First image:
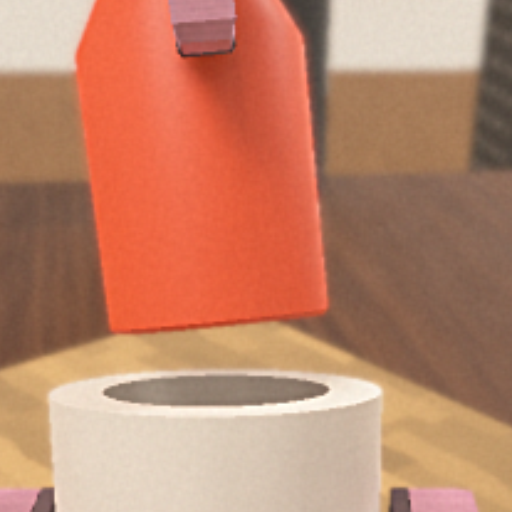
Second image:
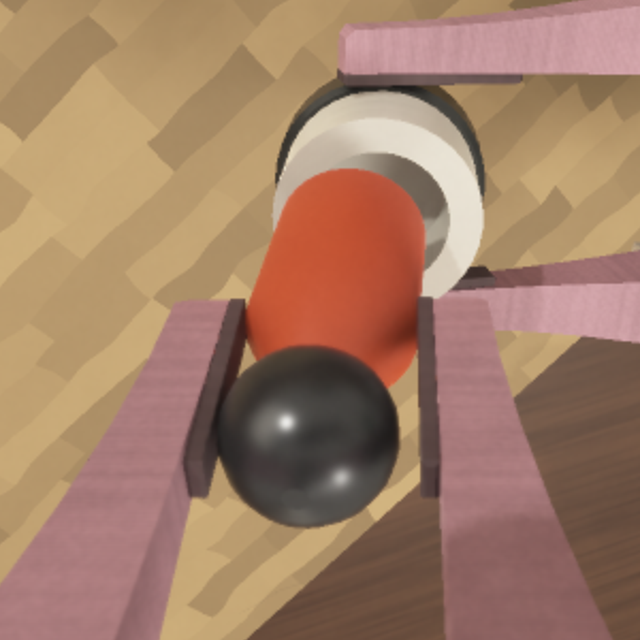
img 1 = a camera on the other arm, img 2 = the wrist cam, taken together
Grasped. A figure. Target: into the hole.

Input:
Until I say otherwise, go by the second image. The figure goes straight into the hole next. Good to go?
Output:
No. Tilt the figure's back end 3 degrees right and 6 degrees to the near side, pivoting on its leading end. Shift the figure 3.3 mm right. Then slide it straight in.
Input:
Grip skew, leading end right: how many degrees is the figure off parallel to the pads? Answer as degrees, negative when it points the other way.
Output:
3
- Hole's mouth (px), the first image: [217, 389]
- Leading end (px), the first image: [220, 324]
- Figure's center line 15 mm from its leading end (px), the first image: [201, 156]
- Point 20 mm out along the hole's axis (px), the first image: [212, 159]
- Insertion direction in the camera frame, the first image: [0.00, 0.97, 0.25]
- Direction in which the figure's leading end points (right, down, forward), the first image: [0.10, 0.97, 0.20]
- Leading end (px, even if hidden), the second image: [352, 234]
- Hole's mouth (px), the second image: [377, 222]
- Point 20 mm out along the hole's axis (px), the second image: [373, 283]
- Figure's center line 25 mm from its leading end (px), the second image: [330, 337]
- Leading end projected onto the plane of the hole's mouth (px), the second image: [354, 219]
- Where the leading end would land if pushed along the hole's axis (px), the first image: [221, 384]
